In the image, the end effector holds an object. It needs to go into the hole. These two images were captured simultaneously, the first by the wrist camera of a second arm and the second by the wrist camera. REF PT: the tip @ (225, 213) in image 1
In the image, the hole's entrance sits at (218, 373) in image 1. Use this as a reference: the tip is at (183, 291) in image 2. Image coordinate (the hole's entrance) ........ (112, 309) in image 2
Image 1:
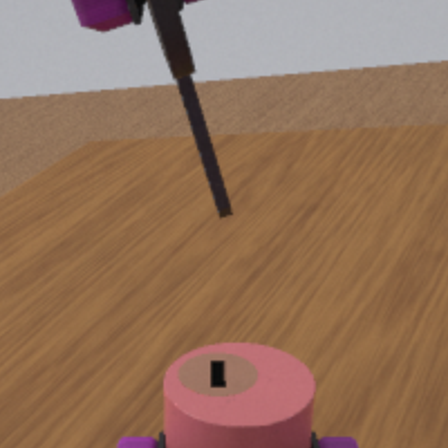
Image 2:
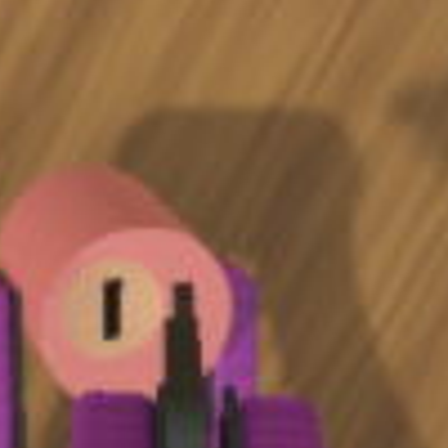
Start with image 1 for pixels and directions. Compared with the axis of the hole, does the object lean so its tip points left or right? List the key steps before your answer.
Tip at (225, 213)
30 mm back along its center line: (172, 43)
If it were straight, that would be at (228, 30)
The difference has a component of 55.6 px left
At about 6.43 px/mm, that's 55.6 / 6.43 = 8.6 mm
Its rear end leans asin(8.6 / 30) = 17° that way, so its tip points right
=> right
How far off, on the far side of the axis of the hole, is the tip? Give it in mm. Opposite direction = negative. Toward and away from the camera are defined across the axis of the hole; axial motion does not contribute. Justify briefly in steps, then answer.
Image 1: tip at (225, 213), hole at (218, 373)
Image 2: tip at (183, 291), hole at (112, 309)
Let g be the gap along the axis, d the offset away from image 1's camera, and s the offset to the right in image 1
s ≈ 0.8 mm
In image 1 it looks 28.5 mm out along the axis: 0.84 g + 0.54 d = 28.5
In image 2 it looks 3.4 mm out along the axis: 0.46 g - 0.71 d + 0.53 s = 3.4
Solving: g = 25.9 mm, d = 12.6 mm
=> +12.6
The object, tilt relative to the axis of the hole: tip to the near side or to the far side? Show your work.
If it were straight, the object would be seen about 69° from end-on
It's seen about 64° from end-on
Its rear end leans 69 - 64 = 5° to the near side, so its tip points to the far side
=> far side
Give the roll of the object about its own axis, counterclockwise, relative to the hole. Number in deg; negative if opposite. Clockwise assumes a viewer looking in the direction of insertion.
+7
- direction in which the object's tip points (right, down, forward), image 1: [0.29, 0.75, 0.59]
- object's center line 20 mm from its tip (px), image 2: (188, 375)
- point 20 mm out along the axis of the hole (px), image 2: (156, 368)
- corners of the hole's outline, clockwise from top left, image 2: (103, 279), (122, 277), (121, 338), (102, 340)
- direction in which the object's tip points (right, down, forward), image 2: [0.01, -0.43, 0.90]
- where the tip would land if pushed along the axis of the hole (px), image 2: (122, 222)
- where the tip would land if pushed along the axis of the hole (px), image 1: (222, 339)
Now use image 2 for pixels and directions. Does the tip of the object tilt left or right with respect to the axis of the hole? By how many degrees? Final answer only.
17° right
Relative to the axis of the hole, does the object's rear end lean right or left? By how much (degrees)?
17° left
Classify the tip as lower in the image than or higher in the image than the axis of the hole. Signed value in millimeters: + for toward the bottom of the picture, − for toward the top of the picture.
-12.4
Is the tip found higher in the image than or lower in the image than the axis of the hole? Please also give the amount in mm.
12.4 mm higher
